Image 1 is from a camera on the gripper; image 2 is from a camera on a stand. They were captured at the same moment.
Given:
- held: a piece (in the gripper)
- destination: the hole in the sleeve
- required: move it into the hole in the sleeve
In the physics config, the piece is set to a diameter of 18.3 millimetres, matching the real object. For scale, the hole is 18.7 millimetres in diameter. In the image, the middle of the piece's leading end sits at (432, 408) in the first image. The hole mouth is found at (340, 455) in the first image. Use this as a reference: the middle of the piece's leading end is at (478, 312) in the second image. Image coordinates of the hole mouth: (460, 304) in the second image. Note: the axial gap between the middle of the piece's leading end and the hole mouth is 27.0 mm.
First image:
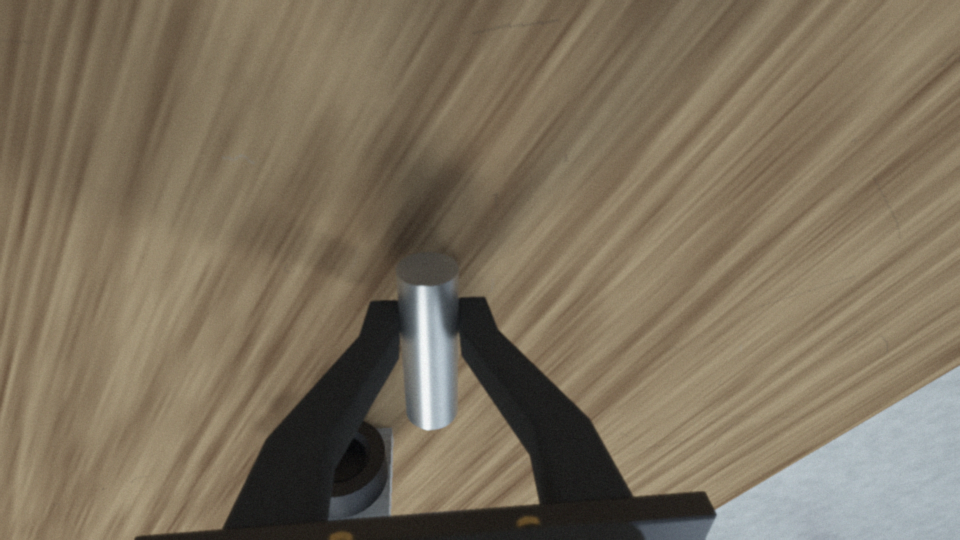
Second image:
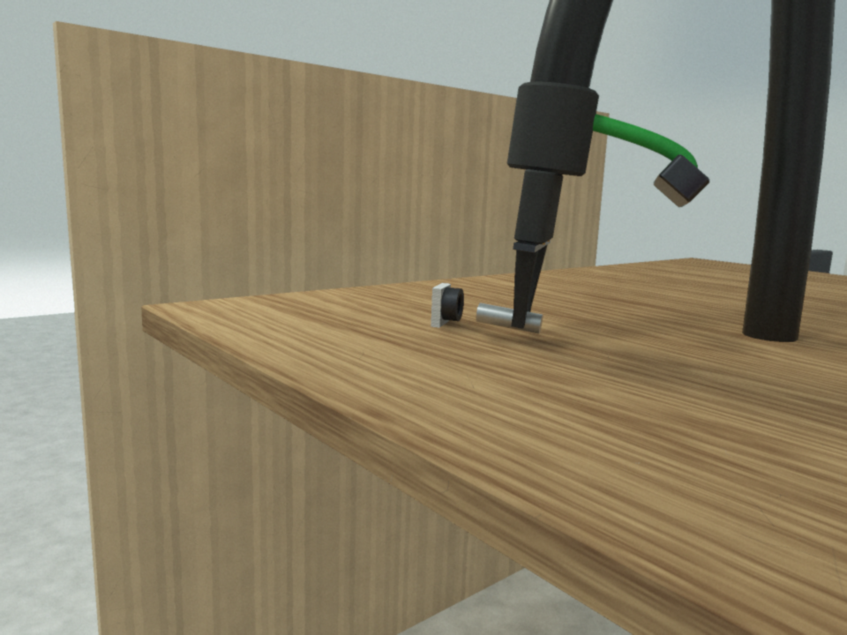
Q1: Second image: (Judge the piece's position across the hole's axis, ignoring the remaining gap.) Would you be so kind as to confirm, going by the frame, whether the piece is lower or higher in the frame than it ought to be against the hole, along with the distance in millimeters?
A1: Lower, 5.6 mm
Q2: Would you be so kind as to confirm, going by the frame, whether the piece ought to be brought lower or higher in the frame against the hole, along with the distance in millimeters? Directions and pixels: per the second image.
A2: Higher, 5.6 mm
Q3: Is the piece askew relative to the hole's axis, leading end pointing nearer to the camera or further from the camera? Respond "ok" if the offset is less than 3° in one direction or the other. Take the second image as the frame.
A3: ok
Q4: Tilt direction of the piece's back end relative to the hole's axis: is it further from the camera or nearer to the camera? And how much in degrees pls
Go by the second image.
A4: 1° further
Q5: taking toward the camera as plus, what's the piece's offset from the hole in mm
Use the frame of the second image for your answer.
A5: +34.8 mm
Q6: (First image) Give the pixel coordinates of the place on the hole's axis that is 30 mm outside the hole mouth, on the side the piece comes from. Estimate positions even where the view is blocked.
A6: (329, 406)
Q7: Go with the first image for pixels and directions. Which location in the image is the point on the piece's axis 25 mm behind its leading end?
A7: (430, 356)
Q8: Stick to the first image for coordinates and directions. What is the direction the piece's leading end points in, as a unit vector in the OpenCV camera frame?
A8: [-0.03, 0.83, 0.55]
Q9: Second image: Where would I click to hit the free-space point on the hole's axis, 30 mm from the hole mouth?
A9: (489, 307)
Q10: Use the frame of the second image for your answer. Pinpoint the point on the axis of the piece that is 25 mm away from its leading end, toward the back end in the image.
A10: (504, 317)
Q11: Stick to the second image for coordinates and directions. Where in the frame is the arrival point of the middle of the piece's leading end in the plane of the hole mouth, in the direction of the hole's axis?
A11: (450, 309)
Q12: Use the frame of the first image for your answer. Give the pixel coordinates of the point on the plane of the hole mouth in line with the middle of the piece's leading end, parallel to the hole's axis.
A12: (433, 451)
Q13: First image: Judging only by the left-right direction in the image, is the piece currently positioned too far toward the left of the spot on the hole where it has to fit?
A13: No
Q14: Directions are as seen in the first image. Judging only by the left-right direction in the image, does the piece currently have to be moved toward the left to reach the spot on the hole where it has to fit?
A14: Yes
